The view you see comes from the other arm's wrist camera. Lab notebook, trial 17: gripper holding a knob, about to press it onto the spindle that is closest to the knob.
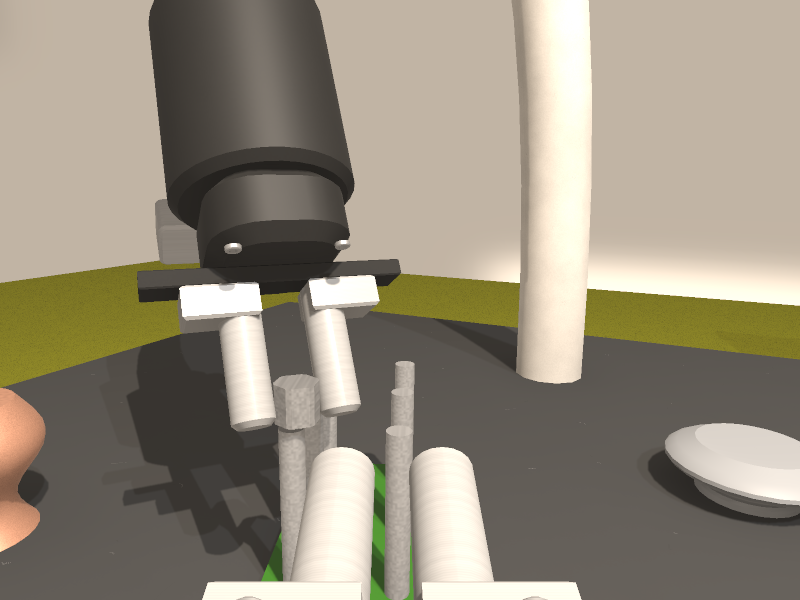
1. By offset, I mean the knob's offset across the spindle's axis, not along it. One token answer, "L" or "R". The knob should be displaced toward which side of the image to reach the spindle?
L
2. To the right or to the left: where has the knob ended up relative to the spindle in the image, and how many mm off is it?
To the right, 1.9 mm
